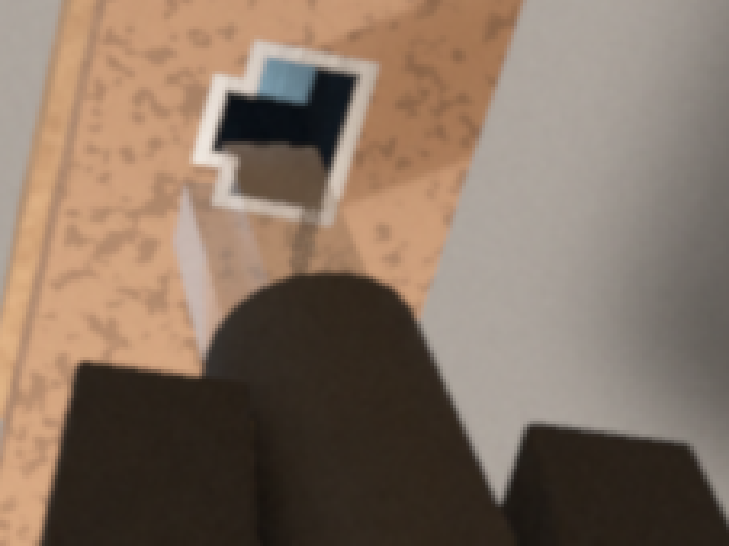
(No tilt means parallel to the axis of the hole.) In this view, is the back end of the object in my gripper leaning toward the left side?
No
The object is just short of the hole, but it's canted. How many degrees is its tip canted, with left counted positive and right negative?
+9°
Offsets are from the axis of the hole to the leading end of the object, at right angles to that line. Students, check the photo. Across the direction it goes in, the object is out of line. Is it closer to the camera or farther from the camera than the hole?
Farther
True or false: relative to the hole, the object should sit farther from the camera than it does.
False
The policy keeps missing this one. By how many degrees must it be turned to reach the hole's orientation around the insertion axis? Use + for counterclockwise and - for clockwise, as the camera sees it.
-3°
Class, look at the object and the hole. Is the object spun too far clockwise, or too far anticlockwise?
anticlockwise
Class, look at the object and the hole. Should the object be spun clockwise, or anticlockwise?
clockwise
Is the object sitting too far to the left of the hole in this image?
Yes
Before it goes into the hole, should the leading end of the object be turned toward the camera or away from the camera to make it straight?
away
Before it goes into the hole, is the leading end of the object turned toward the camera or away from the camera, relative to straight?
toward
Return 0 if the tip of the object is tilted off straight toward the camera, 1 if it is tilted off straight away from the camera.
0
